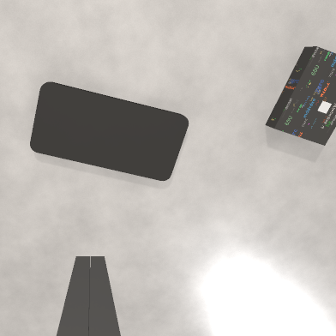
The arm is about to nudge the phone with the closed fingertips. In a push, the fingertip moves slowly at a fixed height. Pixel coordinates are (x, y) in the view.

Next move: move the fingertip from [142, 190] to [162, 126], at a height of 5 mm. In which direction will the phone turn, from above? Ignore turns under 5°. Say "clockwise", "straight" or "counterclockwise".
counterclockwise
